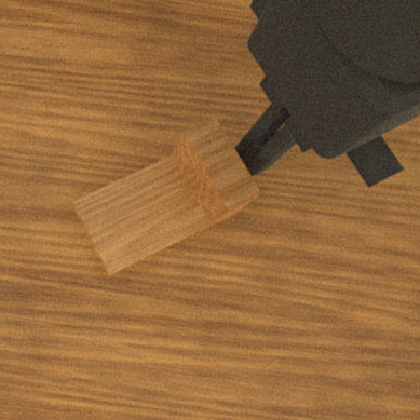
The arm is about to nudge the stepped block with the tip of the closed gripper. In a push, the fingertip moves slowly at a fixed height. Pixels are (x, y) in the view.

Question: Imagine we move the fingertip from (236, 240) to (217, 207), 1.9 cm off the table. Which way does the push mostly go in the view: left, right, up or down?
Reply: up

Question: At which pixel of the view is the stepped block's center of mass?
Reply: (180, 192)

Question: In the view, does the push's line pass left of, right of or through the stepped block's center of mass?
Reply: Right of it

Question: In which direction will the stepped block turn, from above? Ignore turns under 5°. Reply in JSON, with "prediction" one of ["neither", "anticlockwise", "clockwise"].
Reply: {"prediction": "anticlockwise"}
